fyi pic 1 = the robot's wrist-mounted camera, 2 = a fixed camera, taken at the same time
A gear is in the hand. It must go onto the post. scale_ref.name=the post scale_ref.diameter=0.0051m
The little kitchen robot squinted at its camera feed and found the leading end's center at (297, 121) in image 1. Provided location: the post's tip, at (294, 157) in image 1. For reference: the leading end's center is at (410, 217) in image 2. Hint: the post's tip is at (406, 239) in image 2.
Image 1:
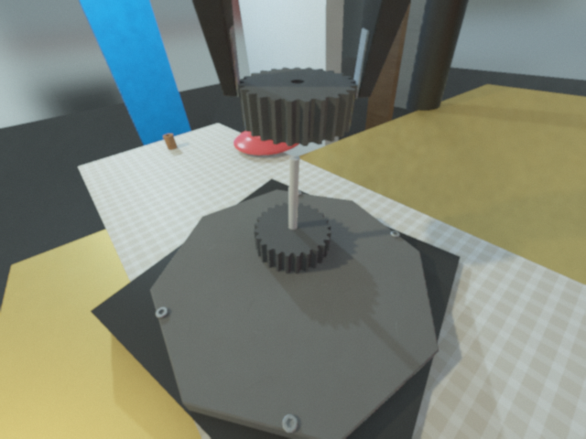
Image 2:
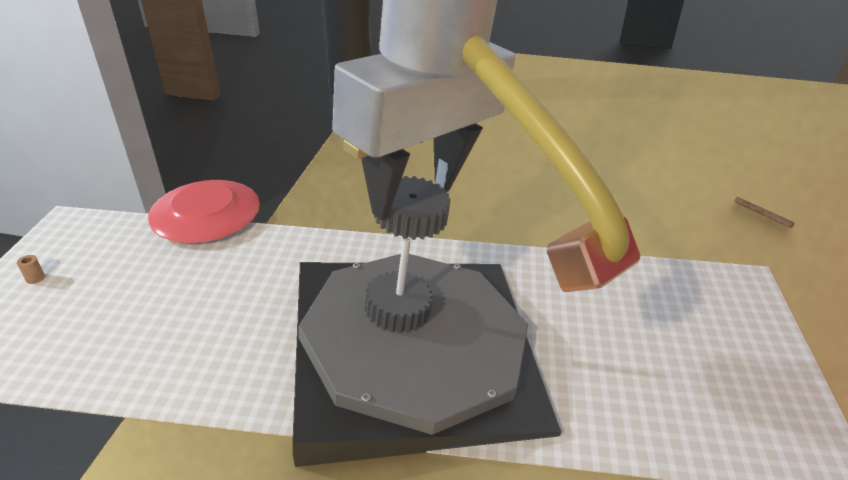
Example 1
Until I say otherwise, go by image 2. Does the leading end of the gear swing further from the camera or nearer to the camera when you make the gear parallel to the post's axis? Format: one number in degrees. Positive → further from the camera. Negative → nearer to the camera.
-1
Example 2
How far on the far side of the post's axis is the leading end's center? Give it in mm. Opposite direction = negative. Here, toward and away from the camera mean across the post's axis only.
+0.5
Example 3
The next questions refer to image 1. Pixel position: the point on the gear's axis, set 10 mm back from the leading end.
(297, 97)
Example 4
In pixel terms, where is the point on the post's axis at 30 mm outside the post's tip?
(296, 92)
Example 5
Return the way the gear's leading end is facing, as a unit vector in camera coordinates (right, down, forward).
[0.00, 0.74, 0.68]
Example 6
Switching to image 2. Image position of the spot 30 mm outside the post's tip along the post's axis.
(411, 201)
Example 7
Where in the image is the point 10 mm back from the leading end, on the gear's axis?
(412, 204)
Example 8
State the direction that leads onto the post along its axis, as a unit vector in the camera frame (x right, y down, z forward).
[-0.12, 0.79, 0.59]
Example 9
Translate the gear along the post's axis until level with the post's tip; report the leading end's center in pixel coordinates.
(407, 239)
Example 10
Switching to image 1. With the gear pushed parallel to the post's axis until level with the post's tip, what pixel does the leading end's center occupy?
(295, 157)
